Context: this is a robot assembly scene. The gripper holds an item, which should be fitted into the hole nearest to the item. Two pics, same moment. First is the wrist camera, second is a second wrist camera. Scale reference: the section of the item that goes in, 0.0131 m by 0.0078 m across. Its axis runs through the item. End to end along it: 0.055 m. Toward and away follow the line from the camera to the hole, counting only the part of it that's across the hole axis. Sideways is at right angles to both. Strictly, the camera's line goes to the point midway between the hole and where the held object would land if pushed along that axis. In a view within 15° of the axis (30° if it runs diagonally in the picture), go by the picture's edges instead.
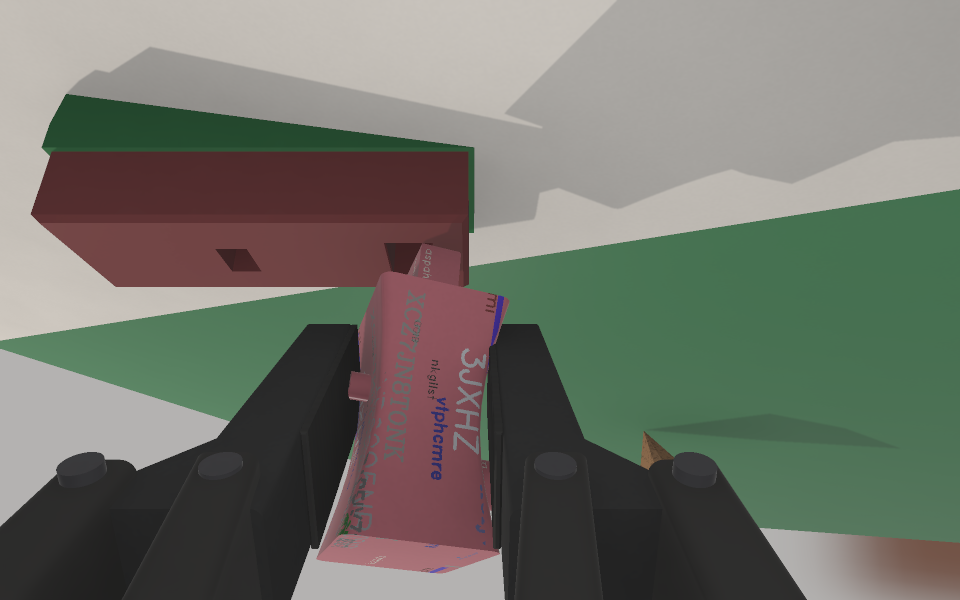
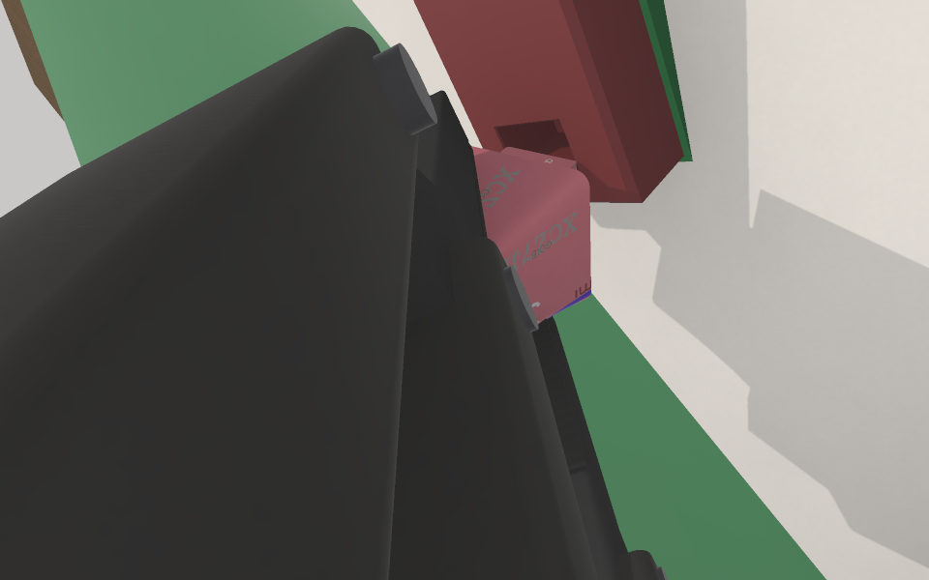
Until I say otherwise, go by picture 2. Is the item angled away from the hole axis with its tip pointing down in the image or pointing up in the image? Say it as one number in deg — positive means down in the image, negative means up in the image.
0

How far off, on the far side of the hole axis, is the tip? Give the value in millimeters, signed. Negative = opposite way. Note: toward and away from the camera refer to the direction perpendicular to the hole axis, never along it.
2

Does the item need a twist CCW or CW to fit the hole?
It needs an 18° twist CCW.

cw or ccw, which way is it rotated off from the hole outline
cw

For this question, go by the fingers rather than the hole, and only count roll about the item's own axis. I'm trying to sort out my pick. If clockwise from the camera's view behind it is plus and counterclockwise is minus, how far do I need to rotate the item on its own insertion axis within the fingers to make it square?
-18°

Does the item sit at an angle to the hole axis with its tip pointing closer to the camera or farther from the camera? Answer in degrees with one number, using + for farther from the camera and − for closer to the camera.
7

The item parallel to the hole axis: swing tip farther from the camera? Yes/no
no
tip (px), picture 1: [432, 263]
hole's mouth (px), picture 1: [411, 260]
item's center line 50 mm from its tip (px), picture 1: [403, 526]
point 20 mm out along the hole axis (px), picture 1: [407, 355]
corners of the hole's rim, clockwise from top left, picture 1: [385, 243], [431, 243], [435, 276], [393, 276]
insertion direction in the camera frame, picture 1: [0.00, -0.91, 0.41]
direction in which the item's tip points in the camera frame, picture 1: [0.06, -0.86, 0.50]
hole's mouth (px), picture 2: [535, 148]
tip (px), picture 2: [543, 173]
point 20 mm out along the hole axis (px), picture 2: [457, 219]
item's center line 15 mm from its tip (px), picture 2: [492, 221]
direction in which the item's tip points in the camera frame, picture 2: [0.60, -0.59, 0.55]
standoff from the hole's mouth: 1 mm
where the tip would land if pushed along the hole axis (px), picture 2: [546, 170]
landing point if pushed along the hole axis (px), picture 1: [432, 259]

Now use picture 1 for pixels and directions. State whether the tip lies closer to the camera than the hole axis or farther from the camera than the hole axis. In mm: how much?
closer, 1 mm

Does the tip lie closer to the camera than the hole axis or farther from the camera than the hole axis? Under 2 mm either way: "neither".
neither
